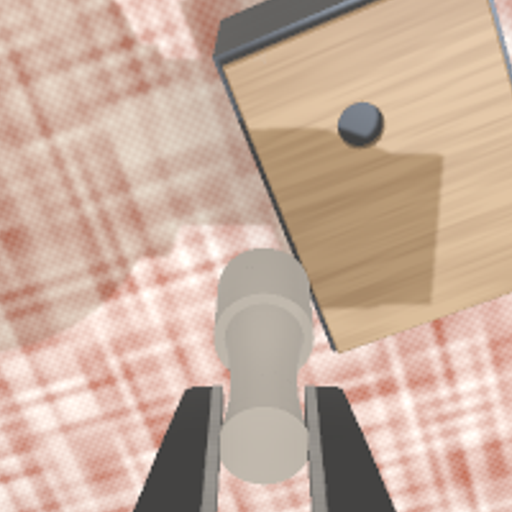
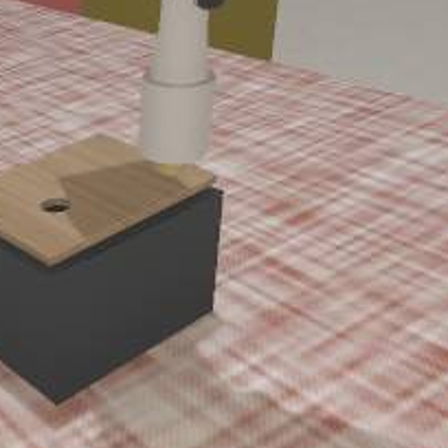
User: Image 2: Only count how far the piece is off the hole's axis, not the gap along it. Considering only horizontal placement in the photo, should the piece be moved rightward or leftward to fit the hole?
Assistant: It should be moved leftward.
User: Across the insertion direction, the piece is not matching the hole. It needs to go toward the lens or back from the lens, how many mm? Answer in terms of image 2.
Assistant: Back from the lens, 6.9 mm.
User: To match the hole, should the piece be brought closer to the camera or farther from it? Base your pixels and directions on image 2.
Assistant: Farther
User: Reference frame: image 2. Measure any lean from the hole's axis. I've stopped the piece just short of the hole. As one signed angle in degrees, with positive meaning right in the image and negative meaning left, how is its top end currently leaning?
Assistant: 2°
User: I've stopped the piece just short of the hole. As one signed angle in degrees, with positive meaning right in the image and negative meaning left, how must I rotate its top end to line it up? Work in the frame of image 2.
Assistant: -2°
